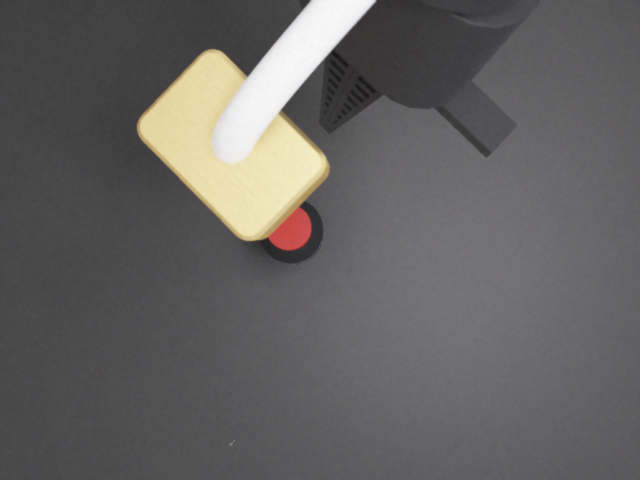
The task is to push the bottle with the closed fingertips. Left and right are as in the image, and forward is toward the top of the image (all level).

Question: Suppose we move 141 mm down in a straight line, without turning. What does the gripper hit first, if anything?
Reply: Nothing
